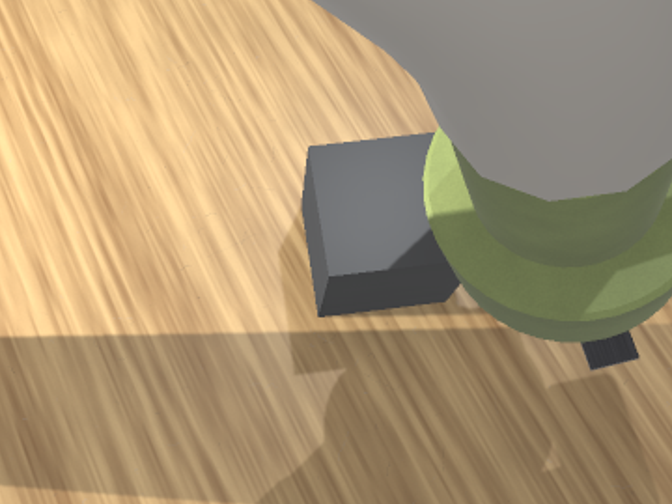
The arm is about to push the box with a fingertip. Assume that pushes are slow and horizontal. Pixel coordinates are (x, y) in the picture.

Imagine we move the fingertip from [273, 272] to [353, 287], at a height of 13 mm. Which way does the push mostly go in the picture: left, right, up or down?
right

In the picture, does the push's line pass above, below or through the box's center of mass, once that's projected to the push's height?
Below it

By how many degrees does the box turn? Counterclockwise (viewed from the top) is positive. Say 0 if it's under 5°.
17
